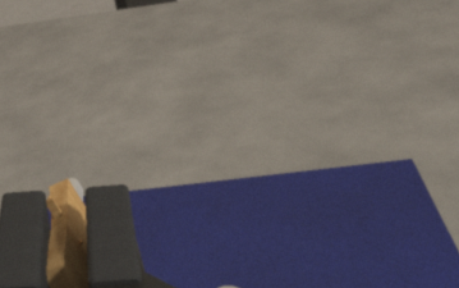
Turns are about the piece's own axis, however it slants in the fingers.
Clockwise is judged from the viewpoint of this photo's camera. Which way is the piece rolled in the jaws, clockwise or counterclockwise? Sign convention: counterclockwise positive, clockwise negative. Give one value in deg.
23
